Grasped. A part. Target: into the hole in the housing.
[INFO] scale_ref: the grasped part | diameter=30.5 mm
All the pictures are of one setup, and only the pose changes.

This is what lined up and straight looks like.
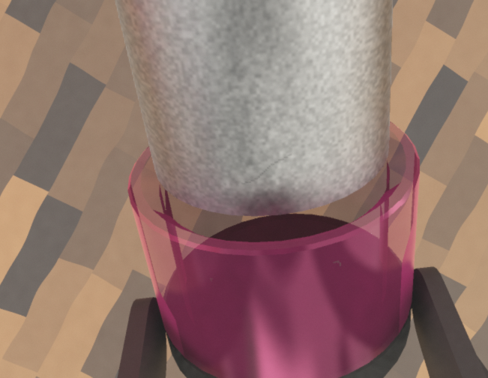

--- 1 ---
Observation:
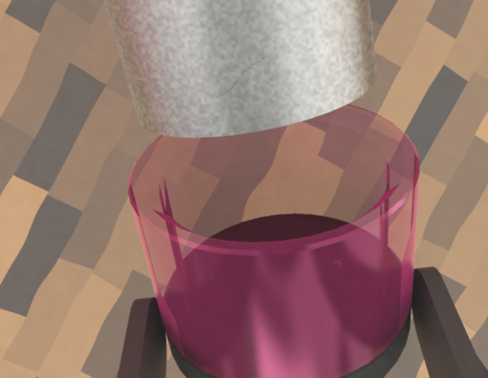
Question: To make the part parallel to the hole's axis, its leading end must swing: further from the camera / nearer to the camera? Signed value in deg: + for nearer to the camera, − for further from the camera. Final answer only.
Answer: -9
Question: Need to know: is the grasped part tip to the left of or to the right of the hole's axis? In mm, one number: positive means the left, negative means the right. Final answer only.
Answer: +1.1
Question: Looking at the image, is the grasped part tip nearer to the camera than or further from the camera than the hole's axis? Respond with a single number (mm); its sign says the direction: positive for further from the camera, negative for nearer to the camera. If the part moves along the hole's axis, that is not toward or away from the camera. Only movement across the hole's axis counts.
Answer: +2.2
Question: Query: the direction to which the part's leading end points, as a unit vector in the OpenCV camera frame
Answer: [0.17, 0.89, 0.42]
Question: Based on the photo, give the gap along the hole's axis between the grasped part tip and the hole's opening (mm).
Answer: 8.8 mm

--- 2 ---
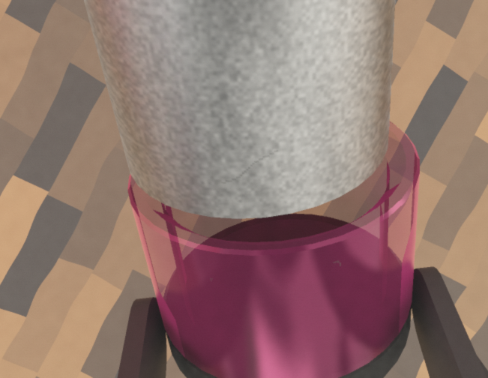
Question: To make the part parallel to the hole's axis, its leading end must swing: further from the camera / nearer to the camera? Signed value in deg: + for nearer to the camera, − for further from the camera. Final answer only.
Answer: +2
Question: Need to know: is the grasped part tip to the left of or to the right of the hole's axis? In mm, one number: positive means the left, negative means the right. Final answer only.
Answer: +1.5
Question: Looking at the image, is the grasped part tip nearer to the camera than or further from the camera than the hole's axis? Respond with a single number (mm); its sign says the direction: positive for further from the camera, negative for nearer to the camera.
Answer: -6.0
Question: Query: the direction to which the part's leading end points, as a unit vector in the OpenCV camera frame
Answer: [0.07, 0.80, 0.59]
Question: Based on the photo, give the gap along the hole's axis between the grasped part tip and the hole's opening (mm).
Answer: 6.8 mm
